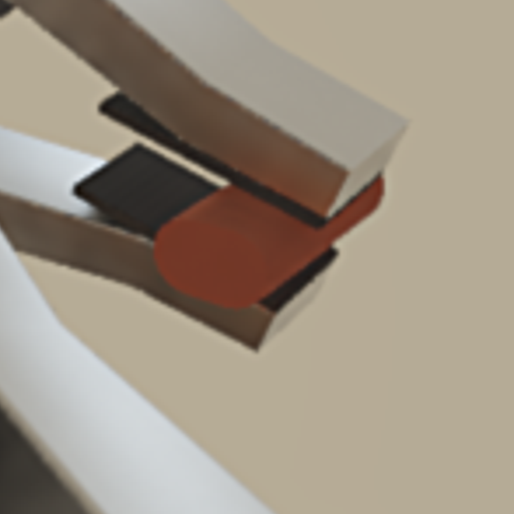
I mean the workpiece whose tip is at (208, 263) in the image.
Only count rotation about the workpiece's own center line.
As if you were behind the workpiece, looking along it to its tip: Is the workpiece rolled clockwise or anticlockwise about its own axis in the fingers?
clockwise
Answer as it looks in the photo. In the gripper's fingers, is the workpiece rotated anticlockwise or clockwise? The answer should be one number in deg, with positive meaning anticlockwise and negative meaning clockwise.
18
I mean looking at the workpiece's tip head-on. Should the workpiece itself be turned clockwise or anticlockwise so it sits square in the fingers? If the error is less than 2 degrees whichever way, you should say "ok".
clockwise
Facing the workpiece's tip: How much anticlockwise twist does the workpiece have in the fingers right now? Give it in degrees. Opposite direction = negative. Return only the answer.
18
